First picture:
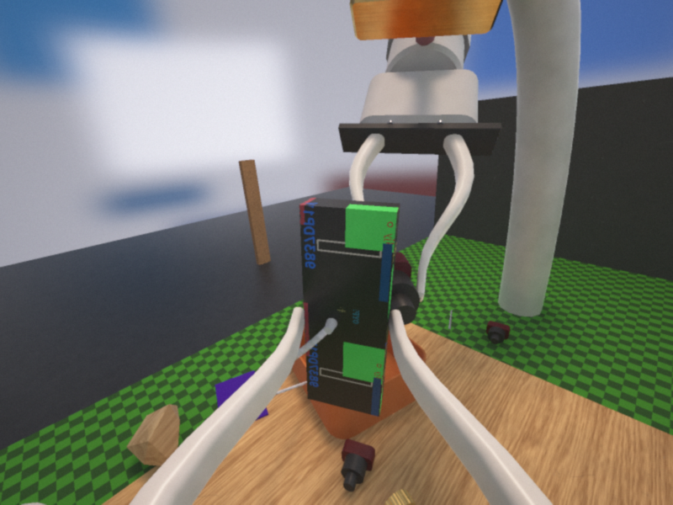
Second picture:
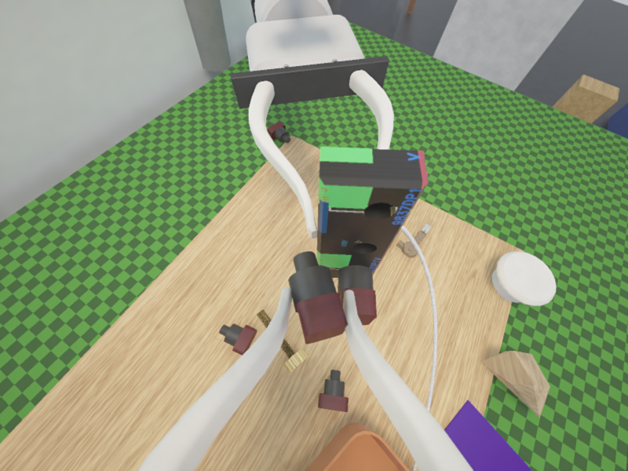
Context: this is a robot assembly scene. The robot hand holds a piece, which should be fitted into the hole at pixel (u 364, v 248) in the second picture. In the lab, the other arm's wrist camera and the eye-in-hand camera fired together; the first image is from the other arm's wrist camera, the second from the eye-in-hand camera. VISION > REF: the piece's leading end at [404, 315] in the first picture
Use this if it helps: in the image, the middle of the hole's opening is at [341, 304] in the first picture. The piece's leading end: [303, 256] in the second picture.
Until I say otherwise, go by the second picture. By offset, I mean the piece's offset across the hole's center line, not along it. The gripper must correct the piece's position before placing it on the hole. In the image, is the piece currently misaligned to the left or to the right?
To the left
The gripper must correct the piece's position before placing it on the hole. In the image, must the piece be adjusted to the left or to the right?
To the right
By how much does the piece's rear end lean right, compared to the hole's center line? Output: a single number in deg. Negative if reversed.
18
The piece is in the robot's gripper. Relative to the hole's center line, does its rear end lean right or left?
Right
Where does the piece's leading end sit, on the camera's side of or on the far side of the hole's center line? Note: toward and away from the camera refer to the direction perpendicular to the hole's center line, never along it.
Far side
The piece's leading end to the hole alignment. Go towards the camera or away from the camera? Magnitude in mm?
1.7 mm towards
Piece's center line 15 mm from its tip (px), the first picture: [397, 298]
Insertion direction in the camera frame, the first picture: [-0.27, 0.37, -0.89]
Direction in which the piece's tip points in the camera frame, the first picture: [0.03, 0.39, -0.92]
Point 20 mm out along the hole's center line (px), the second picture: [365, 286]
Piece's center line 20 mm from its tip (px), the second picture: [313, 293]
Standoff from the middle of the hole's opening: 4.4 mm
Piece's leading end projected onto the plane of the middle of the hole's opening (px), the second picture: [304, 248]
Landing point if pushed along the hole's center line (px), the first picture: [403, 320]
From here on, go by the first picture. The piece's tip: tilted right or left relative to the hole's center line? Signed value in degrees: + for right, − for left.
18
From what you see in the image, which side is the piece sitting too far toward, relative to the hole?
The right
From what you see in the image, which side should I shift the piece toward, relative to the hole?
The left
